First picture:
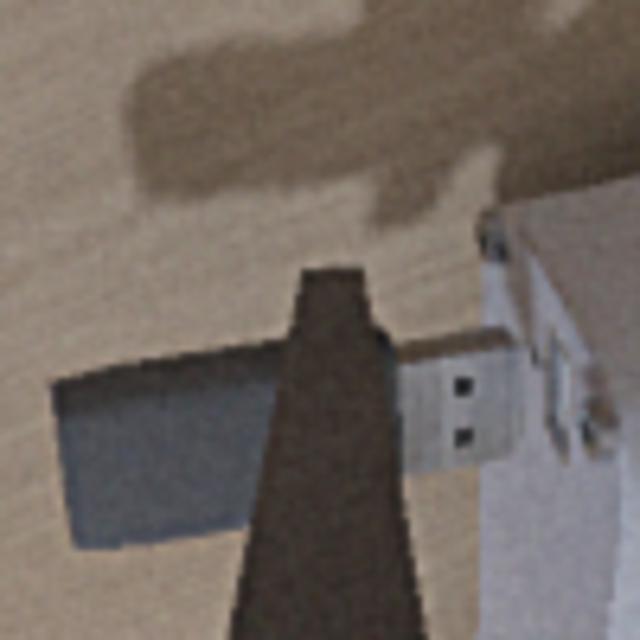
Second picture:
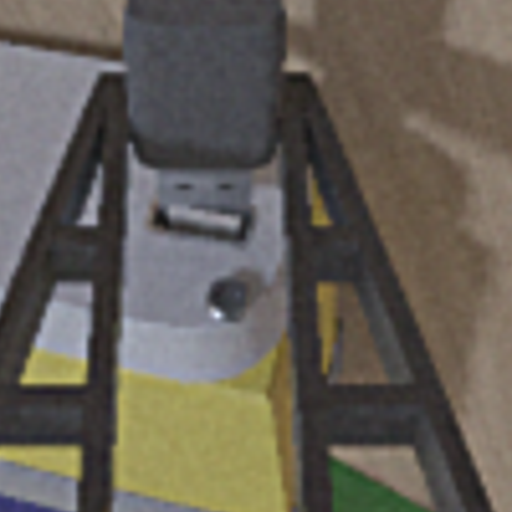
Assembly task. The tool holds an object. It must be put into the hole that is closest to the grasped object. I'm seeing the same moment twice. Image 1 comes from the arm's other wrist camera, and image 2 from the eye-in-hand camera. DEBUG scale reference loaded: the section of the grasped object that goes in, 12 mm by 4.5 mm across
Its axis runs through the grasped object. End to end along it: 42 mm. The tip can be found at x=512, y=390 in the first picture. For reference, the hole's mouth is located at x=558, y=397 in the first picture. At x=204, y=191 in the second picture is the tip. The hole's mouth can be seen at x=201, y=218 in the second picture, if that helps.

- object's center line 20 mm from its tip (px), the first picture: x=305, y=427
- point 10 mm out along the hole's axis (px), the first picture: x=456, y=423
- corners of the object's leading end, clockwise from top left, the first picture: x=504, y=322, x=522, y=343, x=520, y=457, x=503, y=434
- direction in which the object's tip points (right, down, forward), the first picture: [0.97, -0.15, 0.19]
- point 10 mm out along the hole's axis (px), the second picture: x=193, y=180
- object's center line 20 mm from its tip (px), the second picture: x=204, y=111
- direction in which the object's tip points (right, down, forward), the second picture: [0.00, 0.52, 0.85]
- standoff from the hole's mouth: 0.37 cm
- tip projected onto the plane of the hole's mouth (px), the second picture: x=207, y=205
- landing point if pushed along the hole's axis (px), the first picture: x=550, y=381
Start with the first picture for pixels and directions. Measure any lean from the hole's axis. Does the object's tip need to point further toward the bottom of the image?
No
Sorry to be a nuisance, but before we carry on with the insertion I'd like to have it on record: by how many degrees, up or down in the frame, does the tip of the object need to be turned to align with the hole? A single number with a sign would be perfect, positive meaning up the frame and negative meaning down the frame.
+3.5°
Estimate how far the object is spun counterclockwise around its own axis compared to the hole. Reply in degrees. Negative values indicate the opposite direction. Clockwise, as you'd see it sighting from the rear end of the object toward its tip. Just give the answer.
15.0
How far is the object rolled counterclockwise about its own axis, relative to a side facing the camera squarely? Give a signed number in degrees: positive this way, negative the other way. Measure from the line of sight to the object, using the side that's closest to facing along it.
-31.0
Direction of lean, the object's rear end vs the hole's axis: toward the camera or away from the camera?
toward
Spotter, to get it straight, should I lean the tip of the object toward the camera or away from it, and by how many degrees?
Toward the camera, 4.5°
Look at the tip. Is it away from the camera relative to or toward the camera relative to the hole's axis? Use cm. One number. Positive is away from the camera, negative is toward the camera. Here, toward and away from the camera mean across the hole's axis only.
0.12
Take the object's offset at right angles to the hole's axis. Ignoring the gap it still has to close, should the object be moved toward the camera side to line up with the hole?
Yes
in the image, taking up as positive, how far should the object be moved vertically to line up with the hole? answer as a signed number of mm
-1.7 mm
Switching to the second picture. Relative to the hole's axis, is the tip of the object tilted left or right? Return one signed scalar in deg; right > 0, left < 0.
-4.9
